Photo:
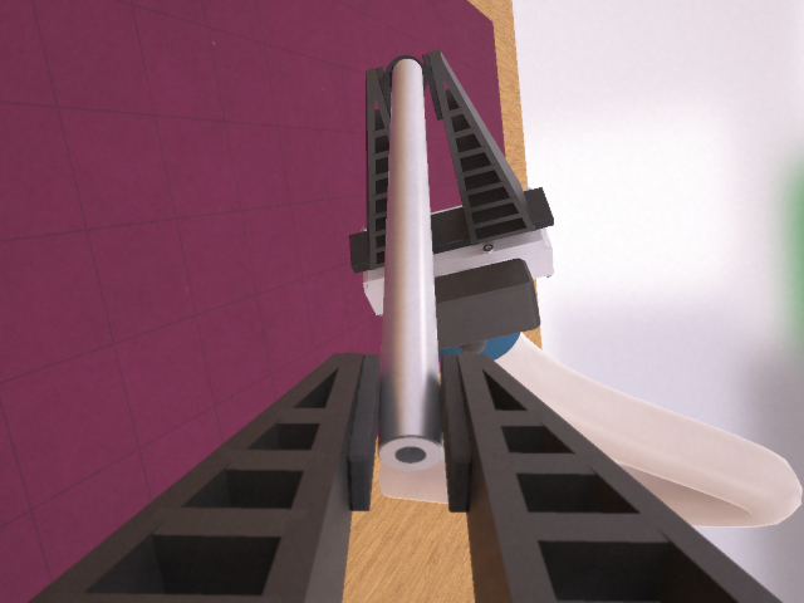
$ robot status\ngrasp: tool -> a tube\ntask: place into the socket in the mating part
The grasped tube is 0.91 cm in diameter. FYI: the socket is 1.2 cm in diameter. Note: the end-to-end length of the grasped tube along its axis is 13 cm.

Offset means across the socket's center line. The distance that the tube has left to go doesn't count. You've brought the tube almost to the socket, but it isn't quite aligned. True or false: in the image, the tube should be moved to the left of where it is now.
True
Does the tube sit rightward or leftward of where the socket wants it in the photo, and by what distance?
Rightward, 0.7 mm
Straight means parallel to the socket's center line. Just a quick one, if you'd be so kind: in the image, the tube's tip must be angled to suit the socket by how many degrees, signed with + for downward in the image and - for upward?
+21°
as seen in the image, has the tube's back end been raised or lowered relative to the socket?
it's been lowered.
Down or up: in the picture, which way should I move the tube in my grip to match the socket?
down
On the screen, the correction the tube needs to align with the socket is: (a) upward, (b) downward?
(b) downward
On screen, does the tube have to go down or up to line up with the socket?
Down
